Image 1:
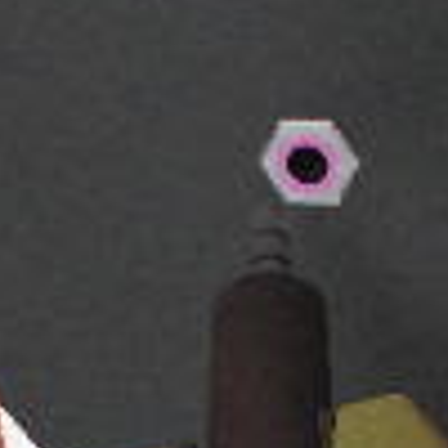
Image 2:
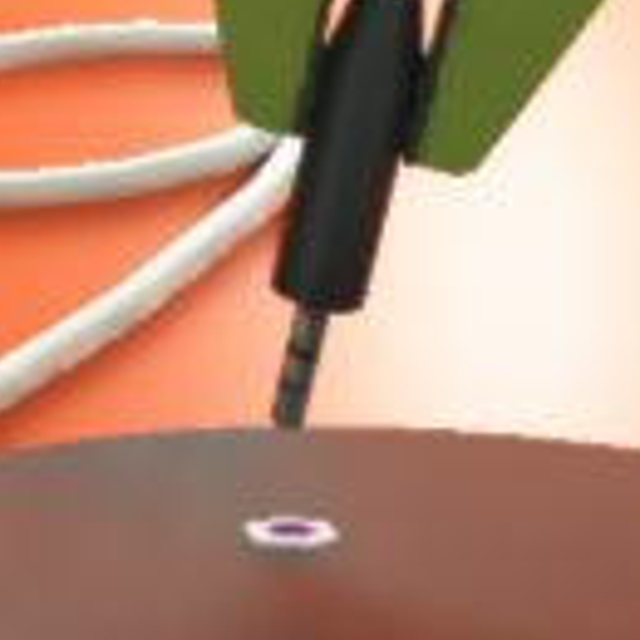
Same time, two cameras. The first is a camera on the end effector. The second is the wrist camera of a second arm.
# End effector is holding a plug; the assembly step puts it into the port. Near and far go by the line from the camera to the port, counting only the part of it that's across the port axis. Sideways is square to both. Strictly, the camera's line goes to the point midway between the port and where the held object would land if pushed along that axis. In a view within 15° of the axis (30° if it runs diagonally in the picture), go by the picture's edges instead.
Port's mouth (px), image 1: (307, 164)
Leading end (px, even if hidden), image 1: (269, 215)
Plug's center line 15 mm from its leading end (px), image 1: (269, 324)
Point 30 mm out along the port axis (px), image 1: (219, 323)
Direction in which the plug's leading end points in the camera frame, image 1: [0.00, -0.59, 0.81]
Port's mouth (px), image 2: (291, 530)
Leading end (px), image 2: (285, 423)
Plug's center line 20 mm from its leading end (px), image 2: (331, 235)
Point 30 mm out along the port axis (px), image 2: (303, 227)
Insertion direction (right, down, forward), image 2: [-0.05, 0.98, 0.18]
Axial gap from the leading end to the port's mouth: 11 mm
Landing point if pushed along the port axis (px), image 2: (281, 529)
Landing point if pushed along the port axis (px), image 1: (297, 167)

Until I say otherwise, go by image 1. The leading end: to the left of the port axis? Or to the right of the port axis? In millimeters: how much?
1 mm left

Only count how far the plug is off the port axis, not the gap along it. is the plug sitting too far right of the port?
no

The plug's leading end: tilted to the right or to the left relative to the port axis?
Left

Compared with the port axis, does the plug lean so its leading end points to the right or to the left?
Left

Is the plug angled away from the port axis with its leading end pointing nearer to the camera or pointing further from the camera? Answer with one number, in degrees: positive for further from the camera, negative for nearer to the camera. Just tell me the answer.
-2

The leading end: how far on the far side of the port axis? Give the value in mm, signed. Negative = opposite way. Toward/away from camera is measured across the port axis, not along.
1

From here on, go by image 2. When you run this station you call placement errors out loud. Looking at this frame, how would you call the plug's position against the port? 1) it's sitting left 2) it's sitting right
1

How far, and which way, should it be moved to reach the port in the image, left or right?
1 mm right
